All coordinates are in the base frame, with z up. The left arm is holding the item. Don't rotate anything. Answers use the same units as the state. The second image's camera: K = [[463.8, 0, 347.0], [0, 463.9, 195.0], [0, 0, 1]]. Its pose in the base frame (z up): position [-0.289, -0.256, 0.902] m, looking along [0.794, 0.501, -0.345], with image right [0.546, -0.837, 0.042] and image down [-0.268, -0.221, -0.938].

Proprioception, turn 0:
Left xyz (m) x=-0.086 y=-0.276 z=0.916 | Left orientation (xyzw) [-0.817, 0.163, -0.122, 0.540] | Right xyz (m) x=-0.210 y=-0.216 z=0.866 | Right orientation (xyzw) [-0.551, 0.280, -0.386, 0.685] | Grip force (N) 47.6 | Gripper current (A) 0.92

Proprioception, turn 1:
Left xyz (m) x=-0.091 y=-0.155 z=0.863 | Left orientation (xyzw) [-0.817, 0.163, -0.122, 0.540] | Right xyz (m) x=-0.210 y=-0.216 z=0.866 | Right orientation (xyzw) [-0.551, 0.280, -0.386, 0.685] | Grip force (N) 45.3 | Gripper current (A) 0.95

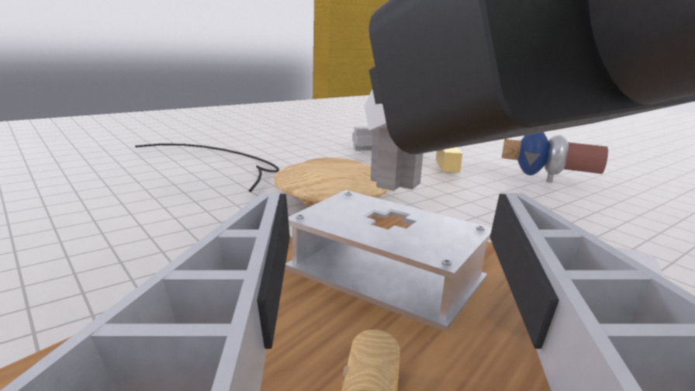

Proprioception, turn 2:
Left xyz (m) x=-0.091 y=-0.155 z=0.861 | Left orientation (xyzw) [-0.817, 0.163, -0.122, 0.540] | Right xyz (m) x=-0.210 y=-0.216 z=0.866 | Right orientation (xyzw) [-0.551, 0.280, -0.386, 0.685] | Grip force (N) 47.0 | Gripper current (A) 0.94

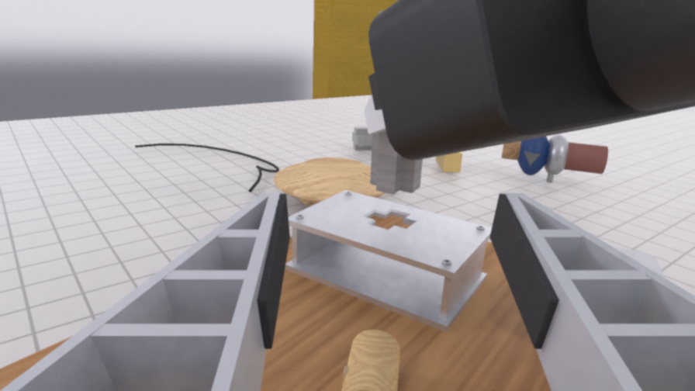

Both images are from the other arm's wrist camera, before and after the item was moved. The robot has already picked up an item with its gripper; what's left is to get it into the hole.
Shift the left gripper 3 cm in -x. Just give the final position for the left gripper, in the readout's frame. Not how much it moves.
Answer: x=-0.121 y=-0.155 z=0.861

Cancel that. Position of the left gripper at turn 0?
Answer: x=-0.086 y=-0.276 z=0.916

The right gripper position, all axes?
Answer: x=-0.210 y=-0.216 z=0.866
